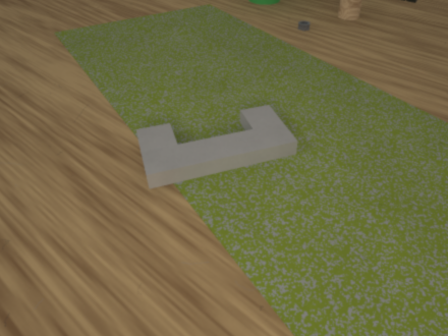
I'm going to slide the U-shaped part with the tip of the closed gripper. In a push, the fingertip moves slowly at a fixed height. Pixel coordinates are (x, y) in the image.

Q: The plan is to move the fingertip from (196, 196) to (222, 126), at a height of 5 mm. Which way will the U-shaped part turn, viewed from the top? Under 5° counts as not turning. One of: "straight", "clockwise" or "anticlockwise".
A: clockwise
